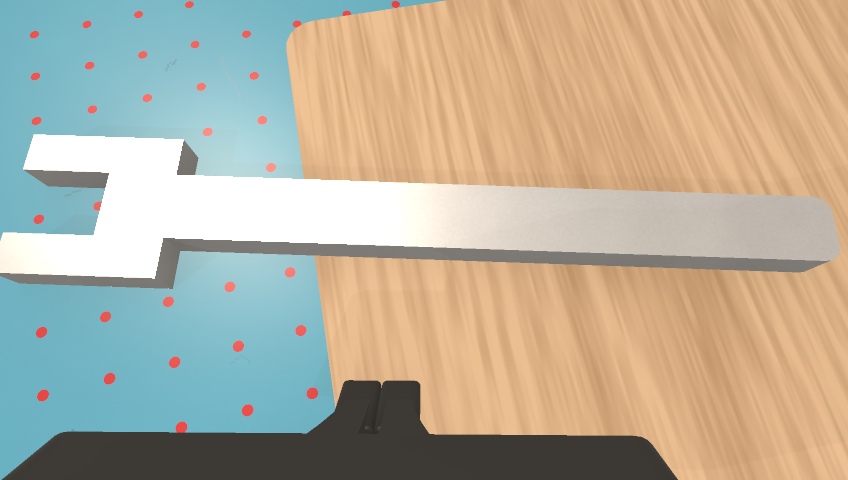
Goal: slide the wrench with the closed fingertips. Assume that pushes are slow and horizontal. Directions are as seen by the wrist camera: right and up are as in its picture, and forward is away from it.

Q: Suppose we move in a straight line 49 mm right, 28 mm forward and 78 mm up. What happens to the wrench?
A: It slides, and turns counterclockwise by about 20° (seen from above).

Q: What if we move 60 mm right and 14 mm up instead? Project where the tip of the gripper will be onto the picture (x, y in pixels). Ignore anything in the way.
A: [614, 348]

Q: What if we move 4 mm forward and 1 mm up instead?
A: [381, 393]
